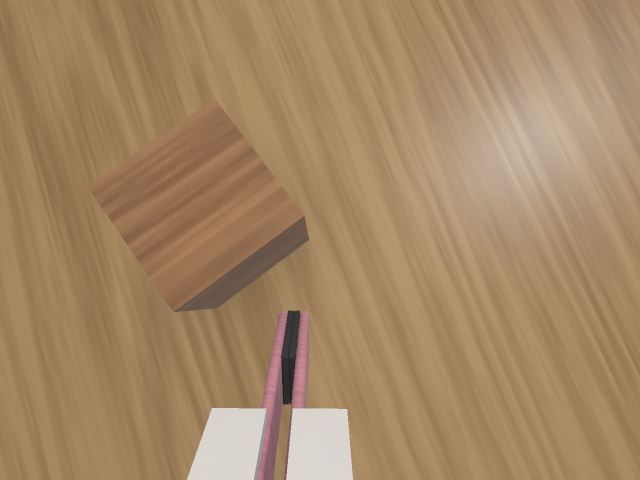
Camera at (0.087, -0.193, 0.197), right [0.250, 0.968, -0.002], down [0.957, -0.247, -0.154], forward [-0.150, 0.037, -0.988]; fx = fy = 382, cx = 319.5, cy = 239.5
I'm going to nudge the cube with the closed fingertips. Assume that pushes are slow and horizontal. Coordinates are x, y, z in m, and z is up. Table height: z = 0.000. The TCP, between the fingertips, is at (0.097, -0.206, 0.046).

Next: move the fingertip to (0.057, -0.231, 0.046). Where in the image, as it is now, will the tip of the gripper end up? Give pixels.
(209, 249)

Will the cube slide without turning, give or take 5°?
No

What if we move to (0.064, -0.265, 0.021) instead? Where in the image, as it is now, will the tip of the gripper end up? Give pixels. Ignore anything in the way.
(155, 289)

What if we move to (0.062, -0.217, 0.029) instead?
(254, 257)

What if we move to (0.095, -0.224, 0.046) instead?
(247, 338)
